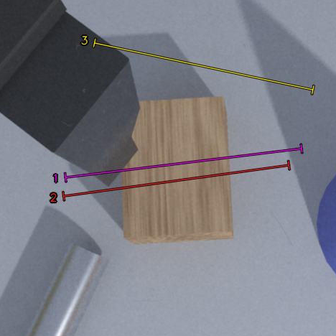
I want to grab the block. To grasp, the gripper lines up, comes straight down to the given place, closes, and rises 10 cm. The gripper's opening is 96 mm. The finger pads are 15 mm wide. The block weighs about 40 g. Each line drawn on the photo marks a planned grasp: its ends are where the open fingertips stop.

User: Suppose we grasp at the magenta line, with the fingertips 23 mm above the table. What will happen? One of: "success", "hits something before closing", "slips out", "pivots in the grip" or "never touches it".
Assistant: success
